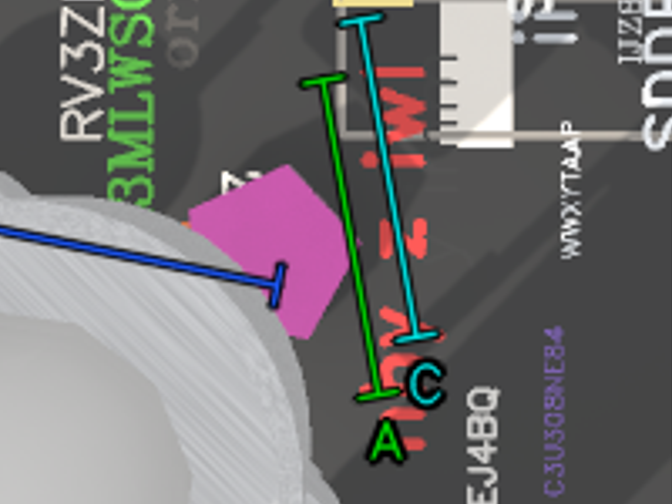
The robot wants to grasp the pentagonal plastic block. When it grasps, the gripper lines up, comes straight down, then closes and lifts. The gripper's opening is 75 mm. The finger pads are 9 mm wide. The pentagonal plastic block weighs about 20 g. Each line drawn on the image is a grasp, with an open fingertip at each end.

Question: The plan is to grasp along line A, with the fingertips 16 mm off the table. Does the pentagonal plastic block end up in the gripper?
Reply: No.
